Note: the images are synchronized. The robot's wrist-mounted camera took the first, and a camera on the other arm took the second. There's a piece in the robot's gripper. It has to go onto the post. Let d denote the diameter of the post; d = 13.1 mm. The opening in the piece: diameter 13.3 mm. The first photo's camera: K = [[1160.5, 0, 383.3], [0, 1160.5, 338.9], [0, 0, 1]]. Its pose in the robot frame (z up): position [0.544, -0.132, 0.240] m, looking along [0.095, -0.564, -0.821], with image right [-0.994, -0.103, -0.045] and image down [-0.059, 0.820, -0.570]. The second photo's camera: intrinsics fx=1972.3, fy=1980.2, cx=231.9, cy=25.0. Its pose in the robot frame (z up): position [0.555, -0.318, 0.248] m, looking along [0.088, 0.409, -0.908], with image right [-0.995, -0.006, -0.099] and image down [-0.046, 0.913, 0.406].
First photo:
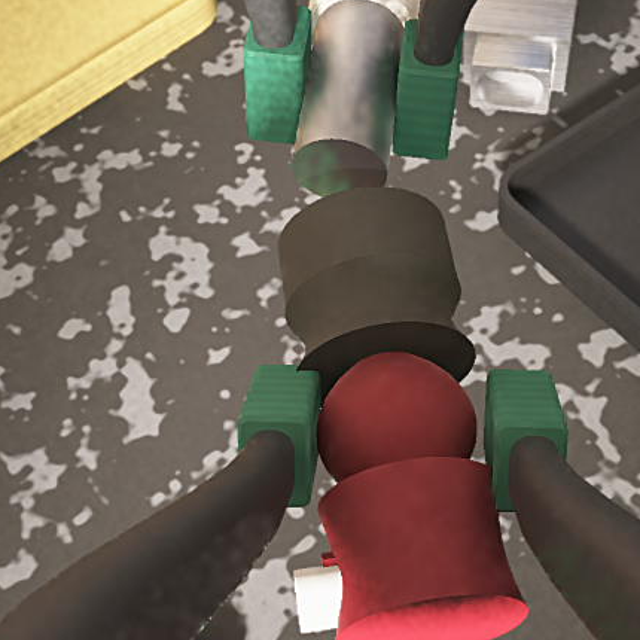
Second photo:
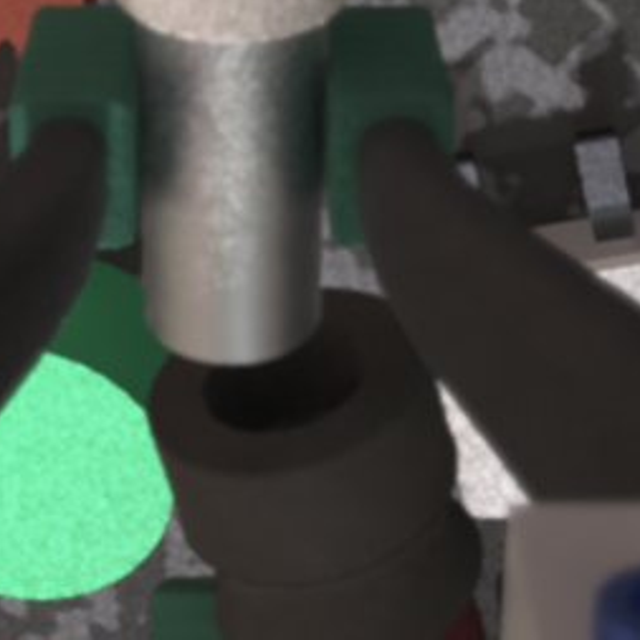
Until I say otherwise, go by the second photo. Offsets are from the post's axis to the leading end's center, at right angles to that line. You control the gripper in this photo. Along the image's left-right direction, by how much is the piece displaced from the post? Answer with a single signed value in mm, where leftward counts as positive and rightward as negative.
-4 mm
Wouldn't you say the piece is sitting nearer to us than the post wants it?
No
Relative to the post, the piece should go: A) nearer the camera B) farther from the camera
A
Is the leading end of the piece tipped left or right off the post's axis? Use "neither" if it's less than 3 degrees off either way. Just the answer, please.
Left
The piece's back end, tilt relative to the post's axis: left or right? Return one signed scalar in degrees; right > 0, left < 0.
+15
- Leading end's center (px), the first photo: (361, 238)
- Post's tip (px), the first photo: (339, 171)
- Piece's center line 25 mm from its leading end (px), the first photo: (391, 402)
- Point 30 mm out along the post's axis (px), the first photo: (309, 361)
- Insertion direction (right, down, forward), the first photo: [0.10, -0.85, 0.52]
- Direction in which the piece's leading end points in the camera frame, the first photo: [-0.16, -0.85, 0.50]
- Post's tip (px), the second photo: (232, 309)
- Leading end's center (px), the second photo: (284, 374)
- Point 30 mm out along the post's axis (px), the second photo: (232, 615)
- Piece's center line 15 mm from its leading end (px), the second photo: (329, 520)
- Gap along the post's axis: 8 mm
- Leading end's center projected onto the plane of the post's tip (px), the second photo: (286, 284)
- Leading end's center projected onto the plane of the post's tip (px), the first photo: (368, 189)
